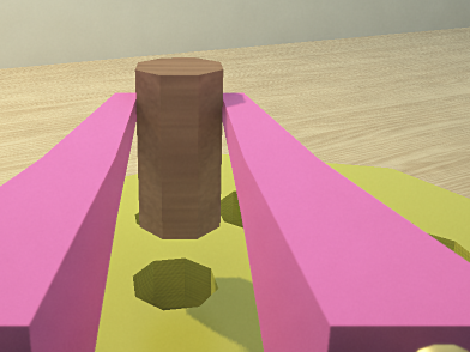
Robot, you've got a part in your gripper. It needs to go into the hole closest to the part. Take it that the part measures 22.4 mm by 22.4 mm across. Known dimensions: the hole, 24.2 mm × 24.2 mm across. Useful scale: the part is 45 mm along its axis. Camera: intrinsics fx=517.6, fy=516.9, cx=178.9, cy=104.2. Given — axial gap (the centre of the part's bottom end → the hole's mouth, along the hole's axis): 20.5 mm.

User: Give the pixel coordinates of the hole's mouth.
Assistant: (174, 282)
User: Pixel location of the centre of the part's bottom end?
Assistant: (179, 218)
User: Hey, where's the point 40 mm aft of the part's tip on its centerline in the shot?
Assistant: (179, 83)
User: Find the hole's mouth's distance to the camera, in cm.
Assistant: 16.2 cm
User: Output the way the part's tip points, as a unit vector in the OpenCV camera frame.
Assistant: [0.00, 0.96, 0.28]
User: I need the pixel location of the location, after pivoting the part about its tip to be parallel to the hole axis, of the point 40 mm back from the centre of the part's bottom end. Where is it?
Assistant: (179, 83)
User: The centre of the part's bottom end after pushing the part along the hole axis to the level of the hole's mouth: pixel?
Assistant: (180, 280)
